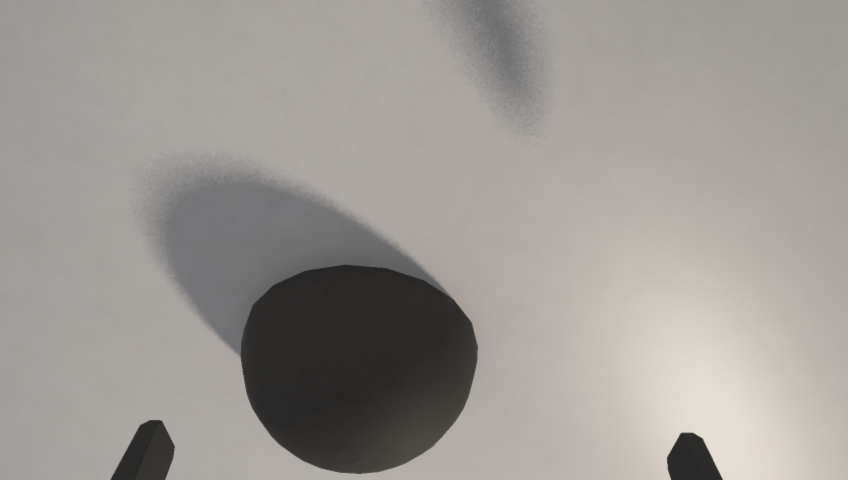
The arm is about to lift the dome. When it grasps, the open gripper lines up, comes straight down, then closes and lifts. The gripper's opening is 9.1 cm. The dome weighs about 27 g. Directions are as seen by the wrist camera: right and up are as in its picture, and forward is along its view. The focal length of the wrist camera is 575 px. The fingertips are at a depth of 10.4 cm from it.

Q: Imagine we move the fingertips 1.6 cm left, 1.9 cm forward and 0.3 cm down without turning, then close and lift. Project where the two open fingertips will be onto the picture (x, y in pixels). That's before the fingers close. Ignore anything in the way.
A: [134, 416] and [559, 426]

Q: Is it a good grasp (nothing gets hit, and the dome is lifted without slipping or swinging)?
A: No

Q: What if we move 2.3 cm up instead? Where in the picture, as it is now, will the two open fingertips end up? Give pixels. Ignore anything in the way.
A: [168, 306] and [673, 317]
